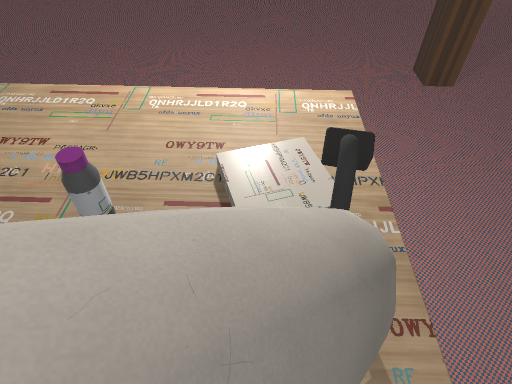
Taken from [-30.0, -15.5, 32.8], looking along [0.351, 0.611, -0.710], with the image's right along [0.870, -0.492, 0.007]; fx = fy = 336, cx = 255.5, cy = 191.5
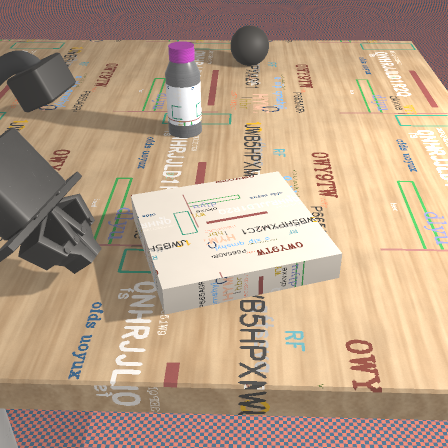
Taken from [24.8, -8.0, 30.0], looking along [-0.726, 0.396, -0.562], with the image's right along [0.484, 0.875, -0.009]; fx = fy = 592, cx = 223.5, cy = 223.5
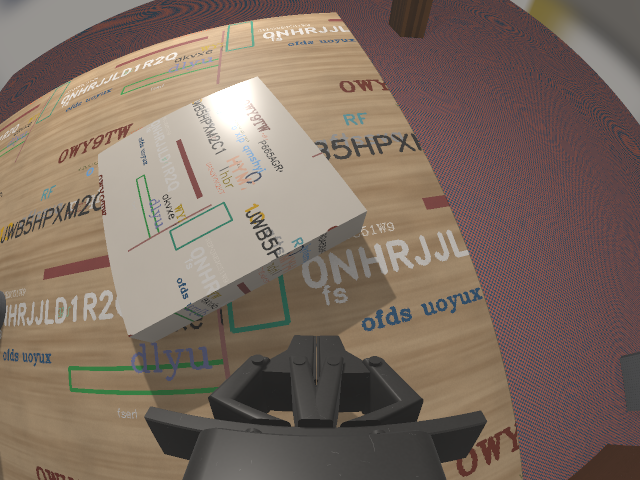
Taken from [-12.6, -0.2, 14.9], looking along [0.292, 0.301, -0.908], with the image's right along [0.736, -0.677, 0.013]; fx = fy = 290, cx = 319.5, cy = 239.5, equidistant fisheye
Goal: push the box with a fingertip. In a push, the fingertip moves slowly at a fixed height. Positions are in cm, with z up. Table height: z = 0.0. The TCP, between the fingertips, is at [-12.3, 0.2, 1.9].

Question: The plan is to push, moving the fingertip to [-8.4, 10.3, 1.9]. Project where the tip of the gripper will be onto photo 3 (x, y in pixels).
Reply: [248, 169]

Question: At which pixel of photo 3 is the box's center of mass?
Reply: [204, 184]

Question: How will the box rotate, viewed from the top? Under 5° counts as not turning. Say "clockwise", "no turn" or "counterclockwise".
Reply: counterclockwise

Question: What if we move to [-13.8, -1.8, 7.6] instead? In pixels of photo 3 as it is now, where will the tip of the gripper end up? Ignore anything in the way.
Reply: [324, 442]

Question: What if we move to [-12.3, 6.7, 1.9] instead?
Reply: [228, 254]

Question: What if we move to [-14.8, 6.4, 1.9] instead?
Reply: [192, 288]
